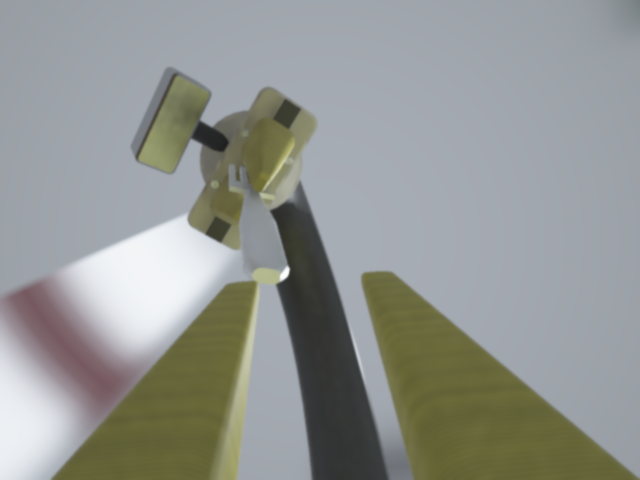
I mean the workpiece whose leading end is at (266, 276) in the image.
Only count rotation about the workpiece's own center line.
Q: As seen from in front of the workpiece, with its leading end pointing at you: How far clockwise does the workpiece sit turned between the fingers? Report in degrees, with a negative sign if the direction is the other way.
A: -18

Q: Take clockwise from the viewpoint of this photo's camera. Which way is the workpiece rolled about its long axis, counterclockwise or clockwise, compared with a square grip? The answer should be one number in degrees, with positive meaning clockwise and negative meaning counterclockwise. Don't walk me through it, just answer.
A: -18

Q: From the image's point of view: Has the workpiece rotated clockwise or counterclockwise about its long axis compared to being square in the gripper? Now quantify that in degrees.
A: Counterclockwise, 18°

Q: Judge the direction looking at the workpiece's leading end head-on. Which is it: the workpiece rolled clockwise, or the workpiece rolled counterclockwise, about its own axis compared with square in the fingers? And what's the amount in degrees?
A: Counterclockwise, 18°
